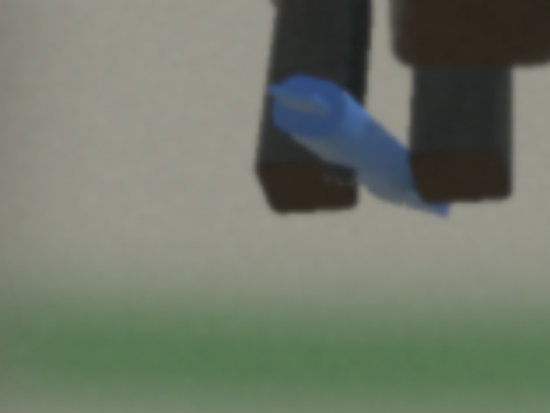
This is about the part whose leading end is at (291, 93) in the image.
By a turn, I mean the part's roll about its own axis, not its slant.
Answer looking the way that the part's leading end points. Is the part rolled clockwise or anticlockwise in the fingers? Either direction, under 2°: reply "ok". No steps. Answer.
Anticlockwise
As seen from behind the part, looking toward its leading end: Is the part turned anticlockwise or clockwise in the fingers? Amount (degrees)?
18° anticlockwise
